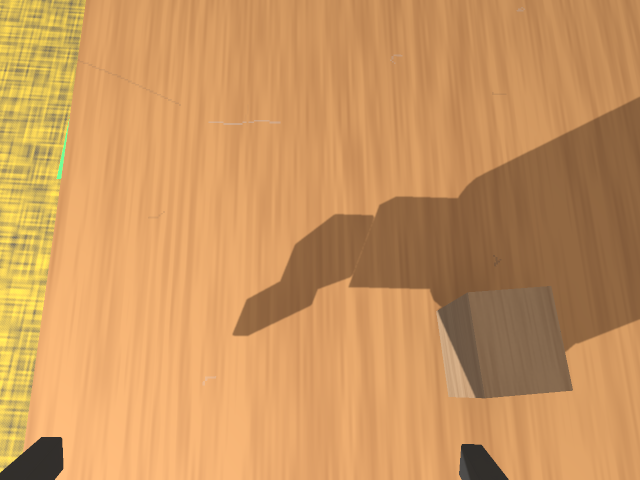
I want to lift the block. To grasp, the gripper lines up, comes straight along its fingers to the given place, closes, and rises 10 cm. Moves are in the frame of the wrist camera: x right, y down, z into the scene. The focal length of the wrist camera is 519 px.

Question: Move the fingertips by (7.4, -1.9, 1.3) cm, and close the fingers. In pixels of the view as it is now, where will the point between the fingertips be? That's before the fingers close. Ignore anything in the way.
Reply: (522, 373)

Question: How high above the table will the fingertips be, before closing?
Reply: 3.5 cm

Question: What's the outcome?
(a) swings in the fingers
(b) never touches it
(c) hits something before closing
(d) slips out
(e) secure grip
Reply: e

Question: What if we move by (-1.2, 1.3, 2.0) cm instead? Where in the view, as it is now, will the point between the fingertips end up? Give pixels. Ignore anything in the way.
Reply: (230, 473)

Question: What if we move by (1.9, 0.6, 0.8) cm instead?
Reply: (333, 464)

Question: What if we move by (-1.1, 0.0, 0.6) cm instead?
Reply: (225, 447)

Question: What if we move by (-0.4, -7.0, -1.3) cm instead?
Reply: (242, 188)

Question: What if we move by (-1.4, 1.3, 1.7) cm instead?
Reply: (222, 476)
